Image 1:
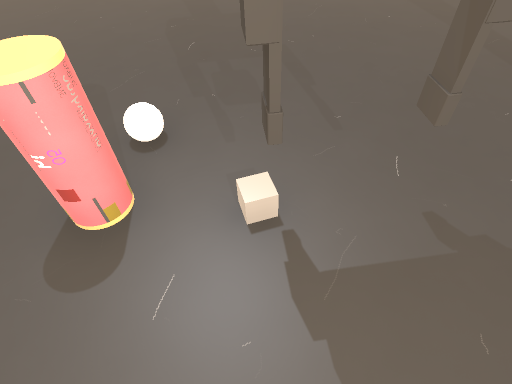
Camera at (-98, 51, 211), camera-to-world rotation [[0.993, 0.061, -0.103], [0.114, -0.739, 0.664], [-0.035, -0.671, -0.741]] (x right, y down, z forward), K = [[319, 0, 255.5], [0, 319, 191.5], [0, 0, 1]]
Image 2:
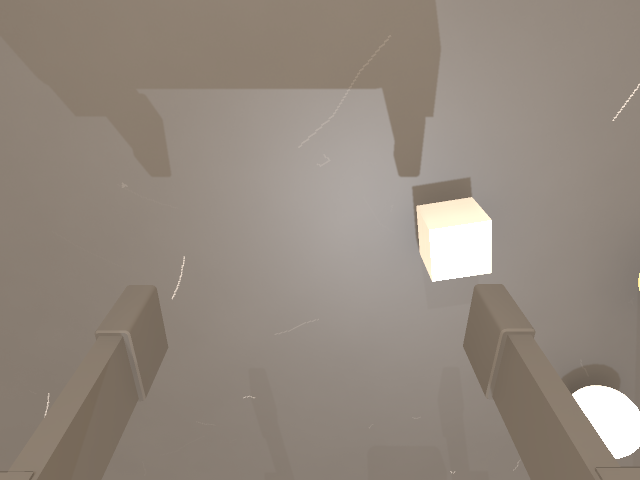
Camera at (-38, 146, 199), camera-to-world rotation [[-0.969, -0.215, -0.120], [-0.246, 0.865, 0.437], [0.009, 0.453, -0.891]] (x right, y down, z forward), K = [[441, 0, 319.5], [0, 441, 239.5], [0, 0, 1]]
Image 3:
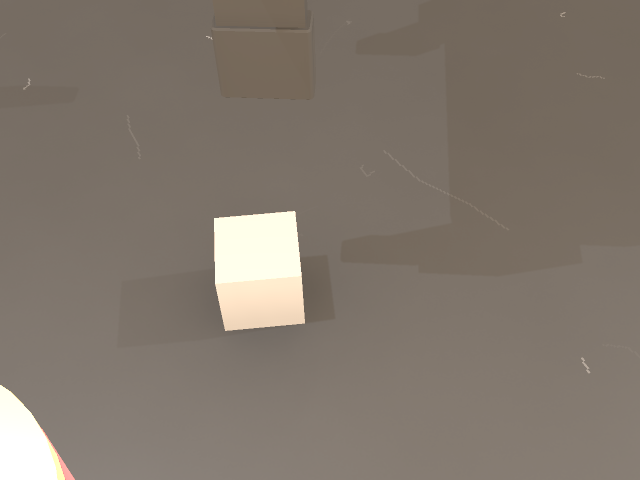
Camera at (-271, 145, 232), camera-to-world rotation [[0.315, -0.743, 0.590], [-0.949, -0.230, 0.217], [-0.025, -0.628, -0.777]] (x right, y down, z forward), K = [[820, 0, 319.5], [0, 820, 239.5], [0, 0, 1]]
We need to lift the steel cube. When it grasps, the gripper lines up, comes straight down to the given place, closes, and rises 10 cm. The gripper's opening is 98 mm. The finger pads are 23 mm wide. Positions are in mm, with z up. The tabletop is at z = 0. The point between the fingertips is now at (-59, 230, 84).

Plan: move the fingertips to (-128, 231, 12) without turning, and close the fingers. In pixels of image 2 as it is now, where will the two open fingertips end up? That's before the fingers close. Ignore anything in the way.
(352, 256) and (552, 255)

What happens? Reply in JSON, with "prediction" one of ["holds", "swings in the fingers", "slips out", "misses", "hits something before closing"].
{"prediction": "holds"}

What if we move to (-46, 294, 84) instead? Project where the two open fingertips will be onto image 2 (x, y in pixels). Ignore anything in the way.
(112, 444) and (369, 442)

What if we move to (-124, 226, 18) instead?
(348, 252) and (556, 252)

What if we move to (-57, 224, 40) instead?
(192, 240) and (435, 239)

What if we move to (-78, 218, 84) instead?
(228, 299) and (539, 298)

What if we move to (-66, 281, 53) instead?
(189, 369) and (414, 368)

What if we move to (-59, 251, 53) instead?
(182, 312) and (423, 311)

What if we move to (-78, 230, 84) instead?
(220, 329) and (520, 327)
